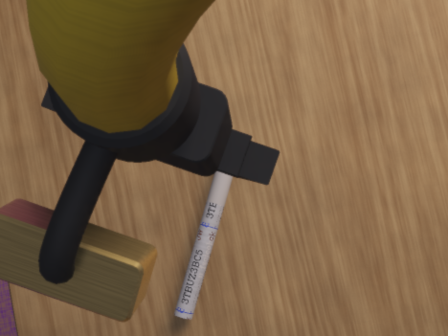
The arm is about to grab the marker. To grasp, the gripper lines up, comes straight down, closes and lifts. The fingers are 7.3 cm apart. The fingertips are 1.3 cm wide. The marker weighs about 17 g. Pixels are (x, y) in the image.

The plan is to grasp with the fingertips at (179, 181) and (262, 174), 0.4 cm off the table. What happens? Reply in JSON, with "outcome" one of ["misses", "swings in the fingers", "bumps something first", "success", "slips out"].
{"outcome": "success"}
